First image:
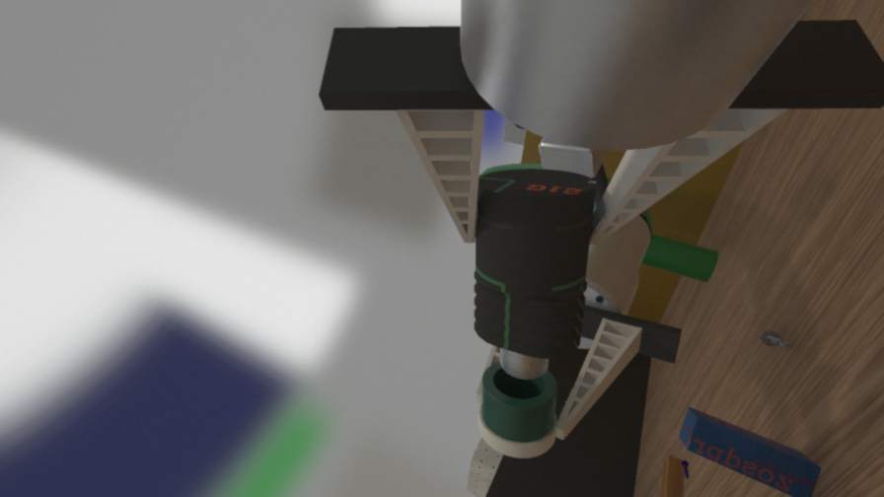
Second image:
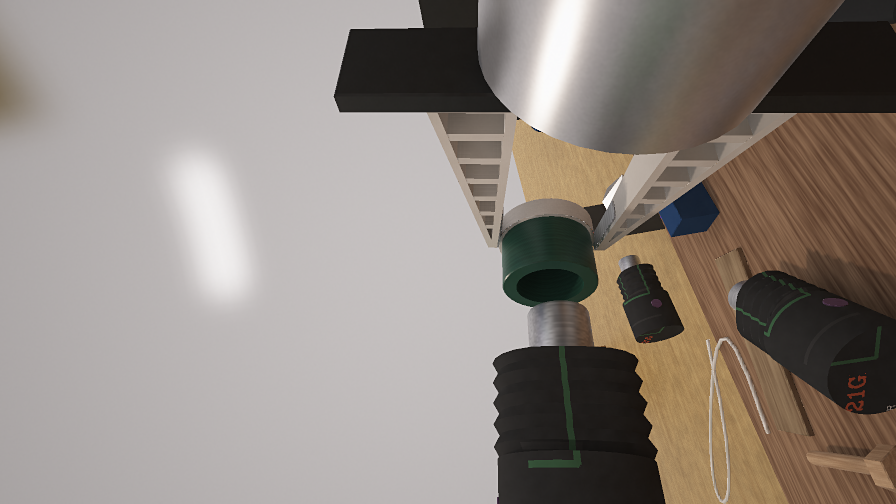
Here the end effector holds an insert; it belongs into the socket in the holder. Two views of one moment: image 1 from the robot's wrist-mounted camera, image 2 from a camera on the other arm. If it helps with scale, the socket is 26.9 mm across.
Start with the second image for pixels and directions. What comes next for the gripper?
Swing the insert's rear end 2° closer to the camera, pivoting on its tip. Move the insert 2 mm left. Then push it straight in.

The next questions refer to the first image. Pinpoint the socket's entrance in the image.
(519, 381)

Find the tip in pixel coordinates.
(523, 364)

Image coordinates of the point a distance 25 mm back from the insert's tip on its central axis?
(526, 322)

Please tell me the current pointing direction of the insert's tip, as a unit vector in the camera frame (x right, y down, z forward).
[0.04, 0.93, 0.38]

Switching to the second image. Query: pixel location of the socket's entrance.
(549, 286)

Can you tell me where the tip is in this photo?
(557, 313)

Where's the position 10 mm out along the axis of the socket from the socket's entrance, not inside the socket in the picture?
(551, 308)

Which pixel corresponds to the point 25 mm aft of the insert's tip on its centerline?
(564, 377)

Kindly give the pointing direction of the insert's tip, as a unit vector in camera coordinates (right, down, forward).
[0.05, -0.83, 0.55]

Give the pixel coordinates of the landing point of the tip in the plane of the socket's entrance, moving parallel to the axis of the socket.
(554, 287)

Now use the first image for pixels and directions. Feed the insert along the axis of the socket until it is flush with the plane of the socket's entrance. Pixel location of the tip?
(522, 383)

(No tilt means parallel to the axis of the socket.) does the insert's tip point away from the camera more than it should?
yes

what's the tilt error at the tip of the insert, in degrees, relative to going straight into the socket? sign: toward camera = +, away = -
-2°
